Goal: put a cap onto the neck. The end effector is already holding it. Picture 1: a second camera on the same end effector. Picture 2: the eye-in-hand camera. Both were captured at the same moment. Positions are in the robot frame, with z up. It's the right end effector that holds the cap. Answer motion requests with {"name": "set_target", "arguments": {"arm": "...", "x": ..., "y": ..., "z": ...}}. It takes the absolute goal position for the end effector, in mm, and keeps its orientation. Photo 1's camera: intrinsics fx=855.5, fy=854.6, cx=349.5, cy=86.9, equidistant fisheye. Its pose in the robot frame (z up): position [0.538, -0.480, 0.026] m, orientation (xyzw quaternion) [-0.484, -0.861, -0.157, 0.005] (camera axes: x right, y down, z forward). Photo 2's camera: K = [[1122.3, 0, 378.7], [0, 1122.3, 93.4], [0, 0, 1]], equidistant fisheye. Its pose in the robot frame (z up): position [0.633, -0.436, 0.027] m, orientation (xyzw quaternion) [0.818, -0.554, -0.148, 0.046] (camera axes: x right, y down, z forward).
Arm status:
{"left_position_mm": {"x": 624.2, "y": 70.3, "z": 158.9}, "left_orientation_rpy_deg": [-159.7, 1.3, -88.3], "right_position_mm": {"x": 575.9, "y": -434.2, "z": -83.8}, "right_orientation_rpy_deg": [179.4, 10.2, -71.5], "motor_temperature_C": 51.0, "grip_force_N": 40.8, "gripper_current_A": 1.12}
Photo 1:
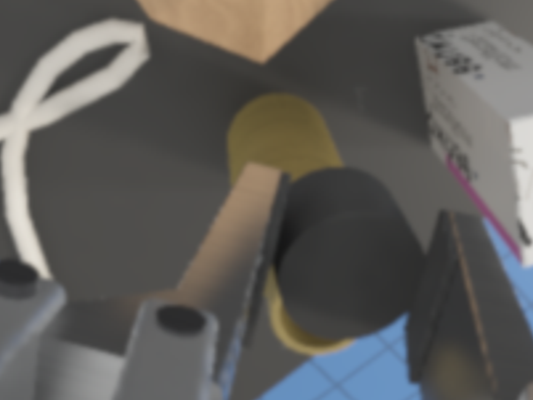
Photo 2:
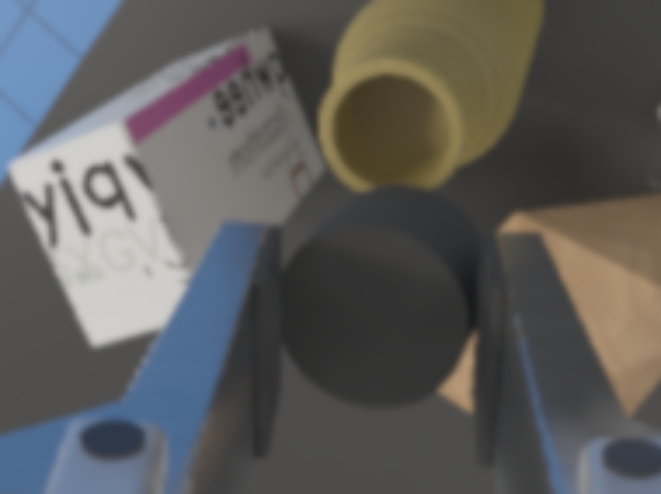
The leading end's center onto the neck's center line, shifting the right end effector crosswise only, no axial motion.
{"name": "set_target", "arguments": {"arm": "right", "x": 590.6, "y": -426.7, "z": -83.8}}

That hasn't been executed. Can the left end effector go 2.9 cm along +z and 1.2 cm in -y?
{"name": "set_target", "arguments": {"arm": "left", "x": 624.2, "y": 58.3, "z": 187.9}}
